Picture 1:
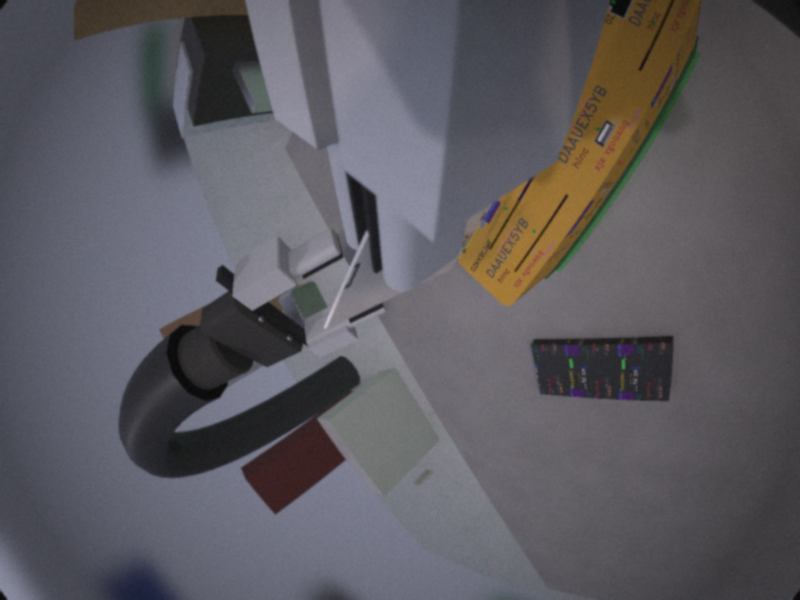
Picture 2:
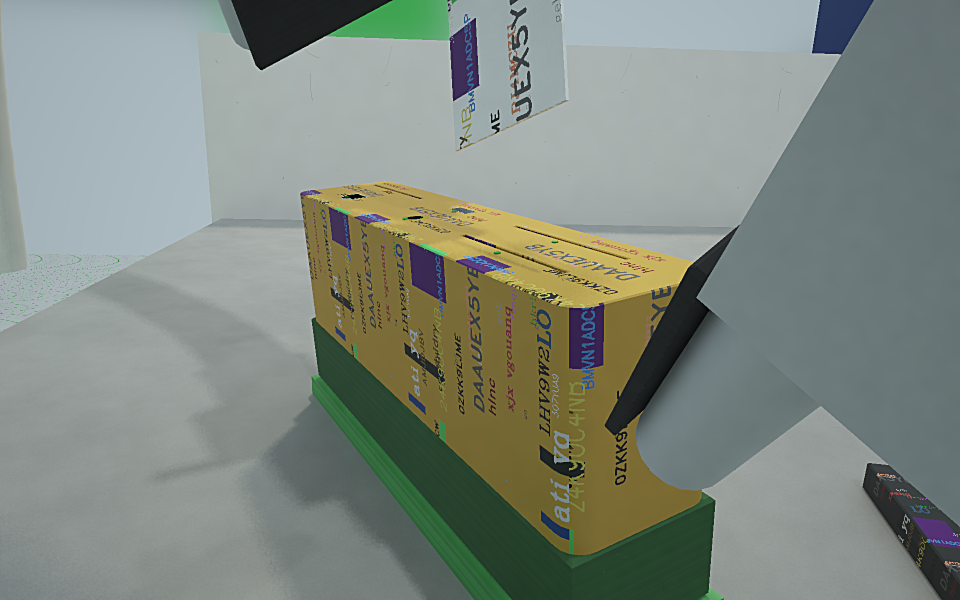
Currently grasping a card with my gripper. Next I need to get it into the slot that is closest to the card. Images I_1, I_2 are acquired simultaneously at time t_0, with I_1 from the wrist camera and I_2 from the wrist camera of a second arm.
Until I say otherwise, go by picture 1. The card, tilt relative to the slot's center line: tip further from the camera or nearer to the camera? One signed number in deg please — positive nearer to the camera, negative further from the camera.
-18
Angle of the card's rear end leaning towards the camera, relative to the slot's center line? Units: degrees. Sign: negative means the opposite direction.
18
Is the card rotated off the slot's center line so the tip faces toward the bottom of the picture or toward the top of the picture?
Down
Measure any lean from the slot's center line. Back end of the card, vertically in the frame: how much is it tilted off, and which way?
3°, up
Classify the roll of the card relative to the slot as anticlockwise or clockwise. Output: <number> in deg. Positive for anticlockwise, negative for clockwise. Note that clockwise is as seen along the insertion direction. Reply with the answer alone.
1
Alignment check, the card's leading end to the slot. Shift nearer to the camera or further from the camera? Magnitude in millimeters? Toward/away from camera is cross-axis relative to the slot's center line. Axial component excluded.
Further, 0.2 mm
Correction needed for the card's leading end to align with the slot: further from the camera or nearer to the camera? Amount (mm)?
Further, 0.2 mm
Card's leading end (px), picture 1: (479, 222)
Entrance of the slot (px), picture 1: (511, 212)
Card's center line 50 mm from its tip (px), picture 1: (434, 228)
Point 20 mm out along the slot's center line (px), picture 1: (493, 218)
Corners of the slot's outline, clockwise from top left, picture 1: (533, 171), (536, 173), (491, 249), (489, 247)
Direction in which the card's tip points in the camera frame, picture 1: [0.51, -0.26, 0.82]
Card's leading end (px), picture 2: (504, 129)
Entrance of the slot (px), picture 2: (508, 251)
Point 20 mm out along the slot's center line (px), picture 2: (506, 180)
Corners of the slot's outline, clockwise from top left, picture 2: (462, 235), (466, 235), (567, 270), (562, 271)
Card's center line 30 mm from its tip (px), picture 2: (499, 18)
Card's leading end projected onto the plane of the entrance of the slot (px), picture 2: (508, 251)
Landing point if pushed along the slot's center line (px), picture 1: (511, 212)
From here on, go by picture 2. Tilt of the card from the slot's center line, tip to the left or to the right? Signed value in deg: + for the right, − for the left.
1
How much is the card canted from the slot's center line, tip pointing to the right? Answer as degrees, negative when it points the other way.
1
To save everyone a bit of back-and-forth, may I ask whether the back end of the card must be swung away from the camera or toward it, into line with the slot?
Toward
